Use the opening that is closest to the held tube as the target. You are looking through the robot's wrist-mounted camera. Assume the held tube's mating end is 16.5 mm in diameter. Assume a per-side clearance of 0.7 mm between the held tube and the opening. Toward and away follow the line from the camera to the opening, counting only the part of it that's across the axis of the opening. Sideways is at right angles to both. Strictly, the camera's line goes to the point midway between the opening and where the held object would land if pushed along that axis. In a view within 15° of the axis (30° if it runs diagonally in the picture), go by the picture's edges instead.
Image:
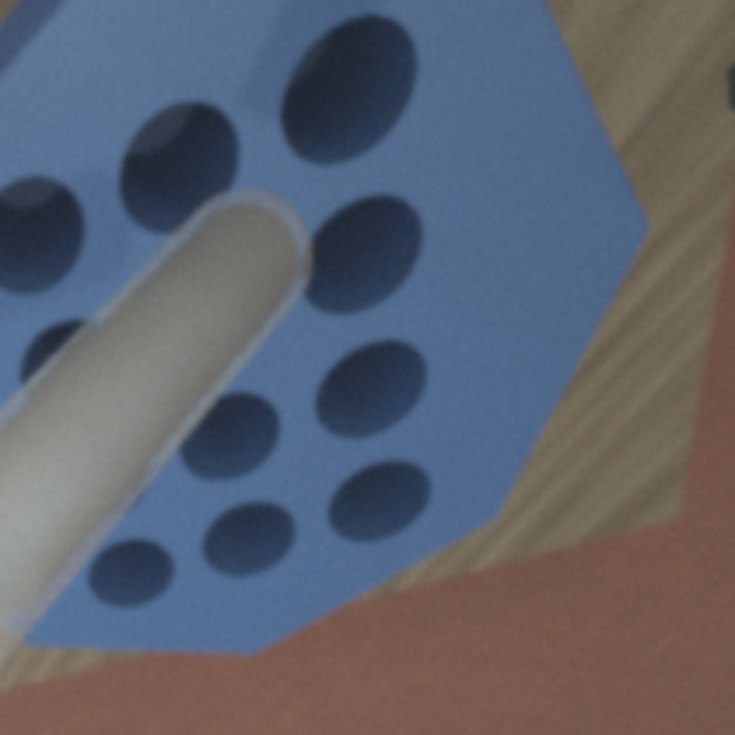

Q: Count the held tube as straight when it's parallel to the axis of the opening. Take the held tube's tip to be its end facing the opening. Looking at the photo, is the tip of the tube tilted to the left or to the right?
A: To the right.
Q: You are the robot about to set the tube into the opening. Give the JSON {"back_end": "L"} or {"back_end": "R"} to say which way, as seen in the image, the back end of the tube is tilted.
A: {"back_end": "L"}
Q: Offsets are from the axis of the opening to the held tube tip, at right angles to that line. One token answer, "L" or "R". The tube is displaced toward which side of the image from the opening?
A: R
